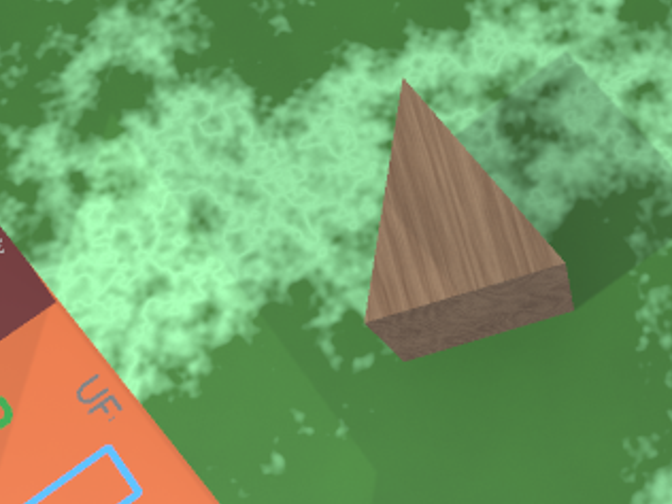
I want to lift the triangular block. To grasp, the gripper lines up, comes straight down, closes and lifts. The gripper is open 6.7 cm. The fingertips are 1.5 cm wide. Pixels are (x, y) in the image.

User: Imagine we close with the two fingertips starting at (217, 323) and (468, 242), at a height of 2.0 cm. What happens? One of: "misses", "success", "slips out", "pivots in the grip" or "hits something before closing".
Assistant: hits something before closing
